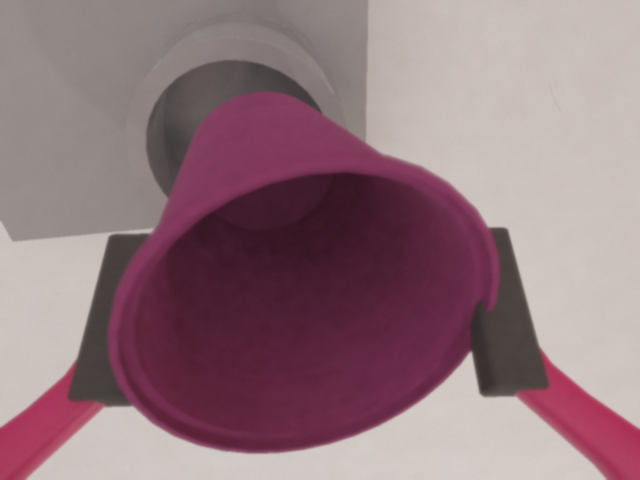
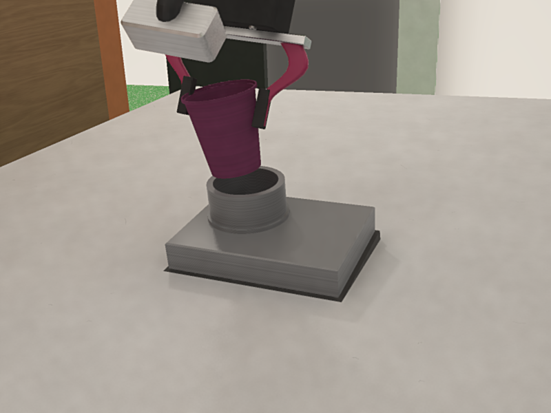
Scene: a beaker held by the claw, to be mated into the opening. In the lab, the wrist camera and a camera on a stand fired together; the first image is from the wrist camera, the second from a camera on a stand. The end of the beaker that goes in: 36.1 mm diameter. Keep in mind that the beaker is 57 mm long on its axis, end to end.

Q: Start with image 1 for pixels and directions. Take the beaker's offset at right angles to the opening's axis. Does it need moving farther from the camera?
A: Yes.
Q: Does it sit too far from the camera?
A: No.
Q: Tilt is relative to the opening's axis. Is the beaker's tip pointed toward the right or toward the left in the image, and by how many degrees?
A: Toward the left, 8°
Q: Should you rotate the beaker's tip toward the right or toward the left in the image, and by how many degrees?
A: Toward the right, 8°
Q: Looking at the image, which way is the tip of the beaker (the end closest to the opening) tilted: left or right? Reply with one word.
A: left
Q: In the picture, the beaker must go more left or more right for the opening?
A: More left
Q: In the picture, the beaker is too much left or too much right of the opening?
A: Too much right
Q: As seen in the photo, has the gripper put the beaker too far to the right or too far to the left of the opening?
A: It has put it too far to the right.
